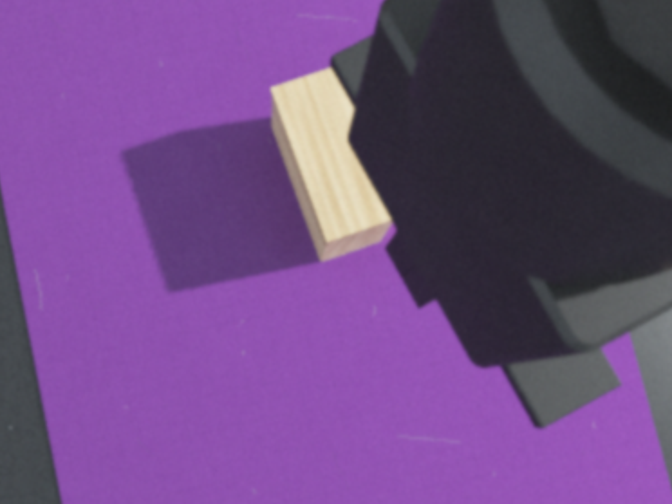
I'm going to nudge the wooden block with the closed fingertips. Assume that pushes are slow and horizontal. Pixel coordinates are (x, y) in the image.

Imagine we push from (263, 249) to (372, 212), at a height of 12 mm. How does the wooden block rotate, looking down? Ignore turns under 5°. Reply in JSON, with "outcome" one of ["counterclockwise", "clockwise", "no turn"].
{"outcome": "counterclockwise"}
